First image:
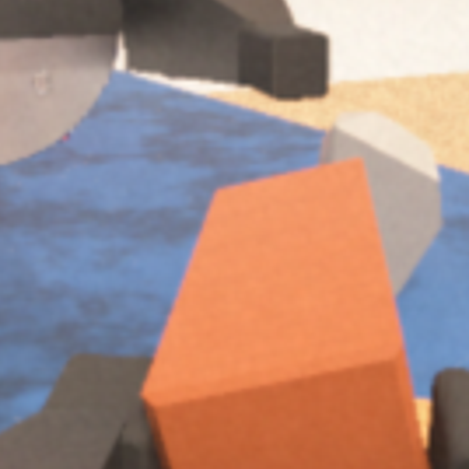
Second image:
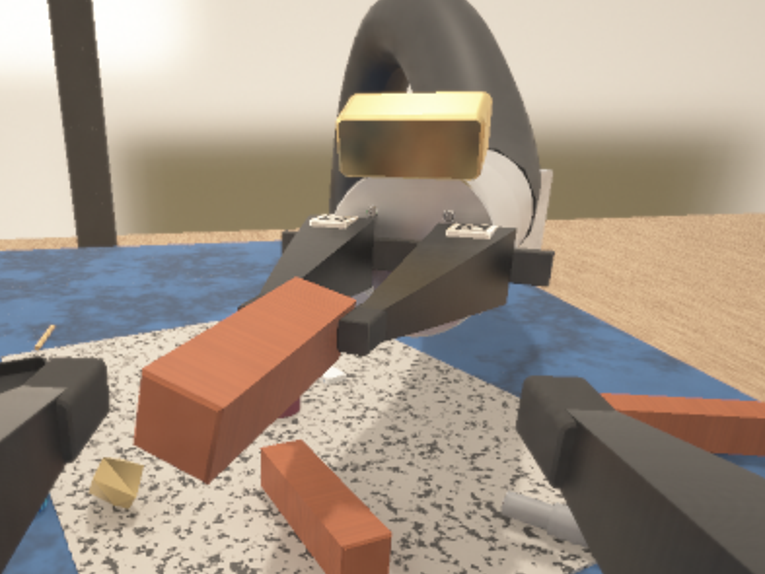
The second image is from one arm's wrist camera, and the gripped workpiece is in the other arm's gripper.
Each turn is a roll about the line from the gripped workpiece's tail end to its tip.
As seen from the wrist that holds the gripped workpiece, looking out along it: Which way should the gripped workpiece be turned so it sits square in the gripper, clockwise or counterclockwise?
clockwise

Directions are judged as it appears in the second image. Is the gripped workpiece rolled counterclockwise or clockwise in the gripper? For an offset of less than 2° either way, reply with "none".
clockwise

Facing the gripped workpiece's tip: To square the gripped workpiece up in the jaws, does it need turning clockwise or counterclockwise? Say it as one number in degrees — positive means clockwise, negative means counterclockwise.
-15

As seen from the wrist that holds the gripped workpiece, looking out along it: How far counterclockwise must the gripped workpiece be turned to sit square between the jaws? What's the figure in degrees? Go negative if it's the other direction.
-15
